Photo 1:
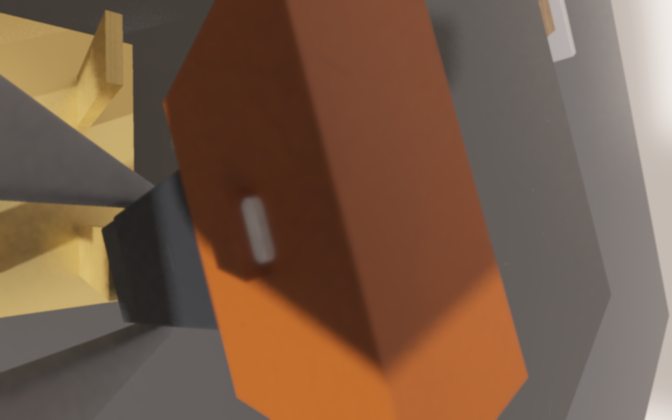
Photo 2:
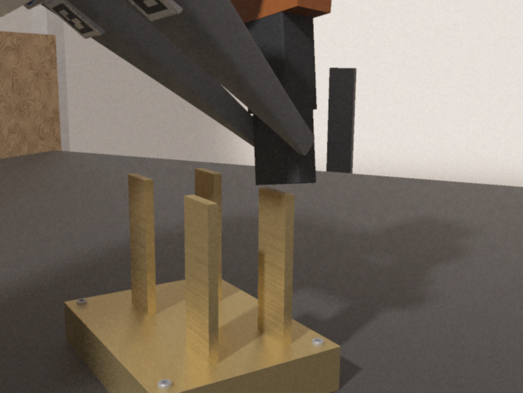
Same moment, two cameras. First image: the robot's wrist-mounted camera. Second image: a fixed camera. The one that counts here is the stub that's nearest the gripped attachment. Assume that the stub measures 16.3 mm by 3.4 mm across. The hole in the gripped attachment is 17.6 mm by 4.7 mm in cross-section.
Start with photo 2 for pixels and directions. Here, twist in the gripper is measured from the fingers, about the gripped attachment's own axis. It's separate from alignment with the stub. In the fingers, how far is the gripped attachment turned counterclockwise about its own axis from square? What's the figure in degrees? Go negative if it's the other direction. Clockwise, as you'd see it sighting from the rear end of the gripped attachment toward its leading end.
9
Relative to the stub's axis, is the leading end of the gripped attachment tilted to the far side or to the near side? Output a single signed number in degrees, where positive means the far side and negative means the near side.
-10
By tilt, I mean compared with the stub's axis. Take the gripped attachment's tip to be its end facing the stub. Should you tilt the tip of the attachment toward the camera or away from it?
away
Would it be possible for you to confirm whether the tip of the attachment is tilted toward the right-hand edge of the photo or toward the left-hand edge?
It is tilted toward the right-hand edge.
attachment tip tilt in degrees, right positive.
3
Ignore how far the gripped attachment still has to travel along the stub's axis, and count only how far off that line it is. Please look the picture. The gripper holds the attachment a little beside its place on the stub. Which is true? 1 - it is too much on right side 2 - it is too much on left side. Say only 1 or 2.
1
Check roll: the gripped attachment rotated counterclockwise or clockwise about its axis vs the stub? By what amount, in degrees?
Counterclockwise, 9°
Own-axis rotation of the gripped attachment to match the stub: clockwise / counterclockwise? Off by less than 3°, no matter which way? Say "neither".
Clockwise
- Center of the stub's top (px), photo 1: (117, 264)
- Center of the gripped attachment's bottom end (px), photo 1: (132, 270)
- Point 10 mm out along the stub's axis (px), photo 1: (127, 268)
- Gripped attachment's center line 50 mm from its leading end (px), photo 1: (240, 239)
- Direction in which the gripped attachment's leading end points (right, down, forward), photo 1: [-0.67, 0.20, 0.72]
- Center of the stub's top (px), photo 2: (276, 190)
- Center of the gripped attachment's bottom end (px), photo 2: (285, 184)
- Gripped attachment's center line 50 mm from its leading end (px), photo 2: (278, 34)
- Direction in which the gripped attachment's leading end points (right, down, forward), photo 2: [0.04, 1.00, 0.02]
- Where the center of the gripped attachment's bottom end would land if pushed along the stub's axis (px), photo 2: (285, 190)
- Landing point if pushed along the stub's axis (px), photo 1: (130, 269)
